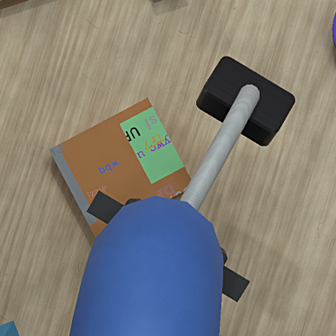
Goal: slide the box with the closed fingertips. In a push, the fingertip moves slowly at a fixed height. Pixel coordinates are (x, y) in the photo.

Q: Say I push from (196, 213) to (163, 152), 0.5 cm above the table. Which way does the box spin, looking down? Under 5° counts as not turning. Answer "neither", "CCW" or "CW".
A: CCW
